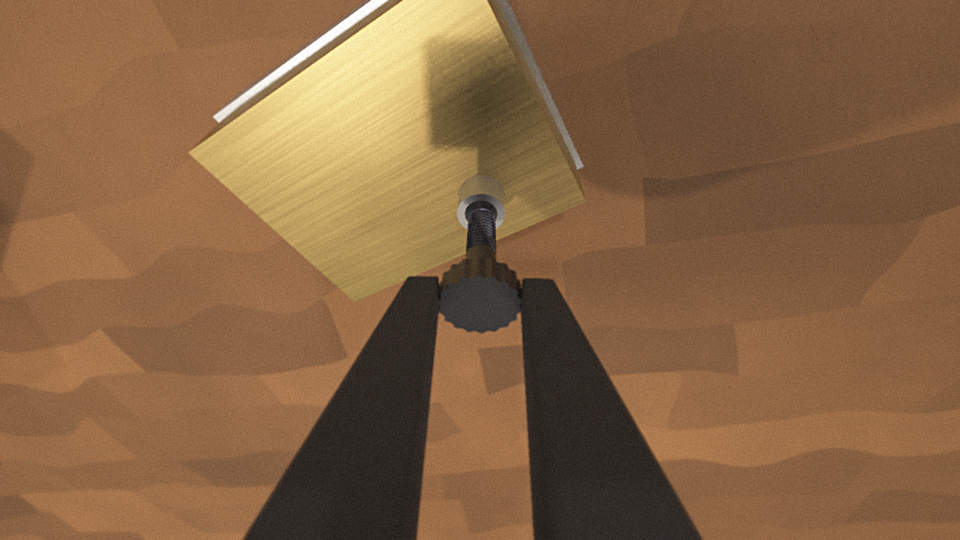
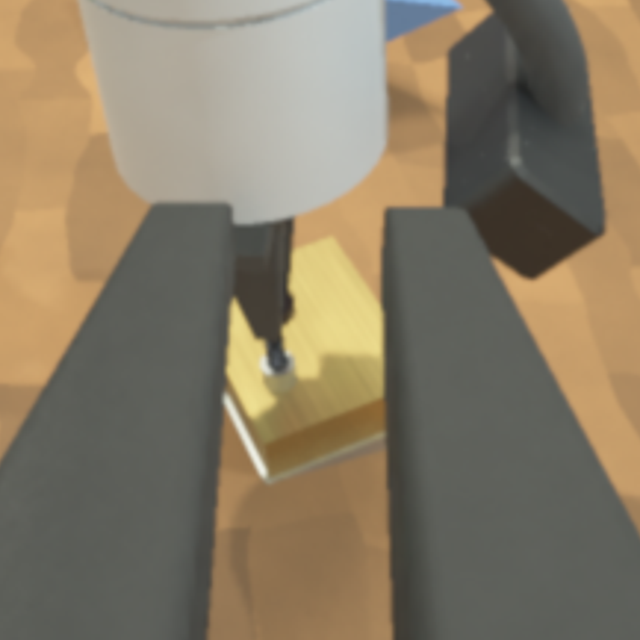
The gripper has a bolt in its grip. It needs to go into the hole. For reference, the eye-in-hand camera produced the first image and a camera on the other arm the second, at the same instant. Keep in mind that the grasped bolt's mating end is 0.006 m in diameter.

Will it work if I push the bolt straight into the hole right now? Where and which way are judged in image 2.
Yes. It's lined up and straight, so guide it straight in.
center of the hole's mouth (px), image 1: [481, 214]
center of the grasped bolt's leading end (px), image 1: [481, 219]
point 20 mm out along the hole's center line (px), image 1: [479, 279]
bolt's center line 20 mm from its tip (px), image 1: [480, 286]
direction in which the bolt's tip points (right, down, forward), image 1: [0.02, -0.68, 0.73]
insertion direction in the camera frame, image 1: [0.02, -0.68, 0.73]
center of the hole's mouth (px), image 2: [277, 362]
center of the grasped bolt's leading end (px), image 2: [276, 360]
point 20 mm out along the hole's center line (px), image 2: [272, 315]
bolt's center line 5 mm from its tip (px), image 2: [275, 348]
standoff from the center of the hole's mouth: 1.3 mm
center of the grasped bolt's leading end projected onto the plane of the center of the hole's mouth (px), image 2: [276, 362]
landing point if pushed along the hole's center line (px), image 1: [481, 215]
